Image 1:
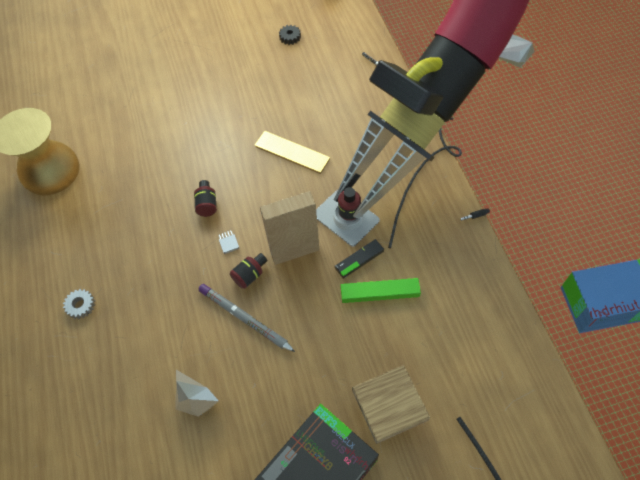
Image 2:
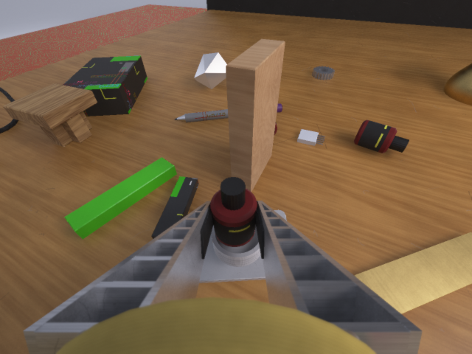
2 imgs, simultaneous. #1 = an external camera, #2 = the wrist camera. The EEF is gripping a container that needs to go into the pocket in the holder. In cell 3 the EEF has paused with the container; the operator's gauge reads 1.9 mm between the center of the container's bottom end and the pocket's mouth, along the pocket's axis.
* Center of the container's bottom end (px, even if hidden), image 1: [349, 212]
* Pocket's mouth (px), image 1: [348, 211]
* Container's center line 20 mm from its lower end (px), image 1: [349, 202]
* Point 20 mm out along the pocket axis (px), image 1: [348, 202]
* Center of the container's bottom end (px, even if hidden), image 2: [234, 229]
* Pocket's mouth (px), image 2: [238, 231]
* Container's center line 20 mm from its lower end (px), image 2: [234, 211]
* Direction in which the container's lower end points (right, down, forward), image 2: [0.02, 0.70, 0.72]
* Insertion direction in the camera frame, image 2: [0.02, 0.70, 0.72]
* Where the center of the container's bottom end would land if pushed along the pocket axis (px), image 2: [235, 231]
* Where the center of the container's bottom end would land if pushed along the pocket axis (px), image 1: [349, 212]
